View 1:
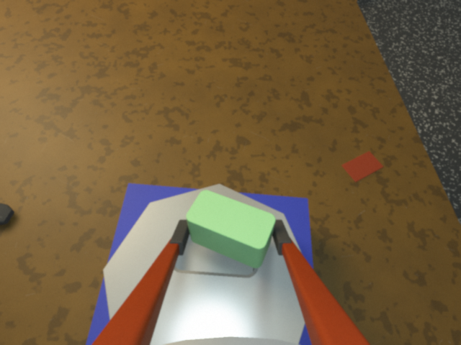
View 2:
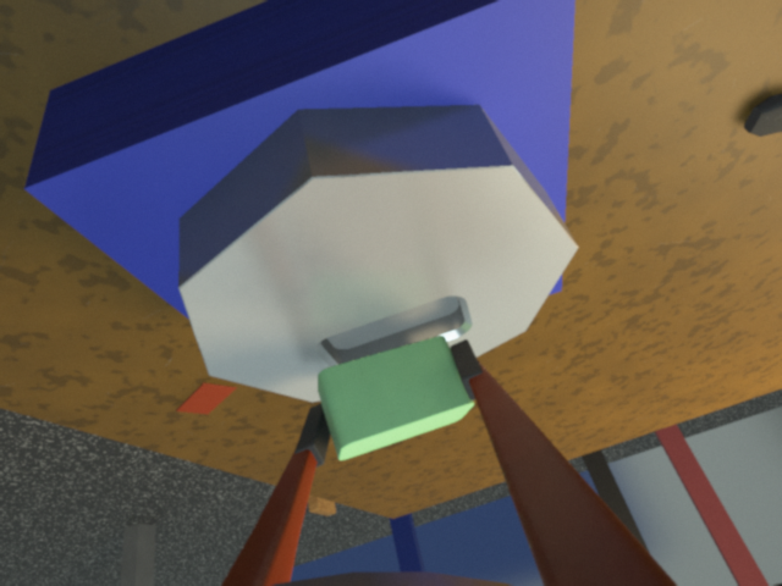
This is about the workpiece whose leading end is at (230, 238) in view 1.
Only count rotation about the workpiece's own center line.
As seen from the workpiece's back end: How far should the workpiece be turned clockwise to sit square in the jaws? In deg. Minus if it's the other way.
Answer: -24
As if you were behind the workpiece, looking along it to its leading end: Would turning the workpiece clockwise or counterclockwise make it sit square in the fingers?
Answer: Counterclockwise
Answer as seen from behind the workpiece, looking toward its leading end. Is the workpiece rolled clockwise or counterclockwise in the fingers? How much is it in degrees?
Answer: Clockwise, 24°
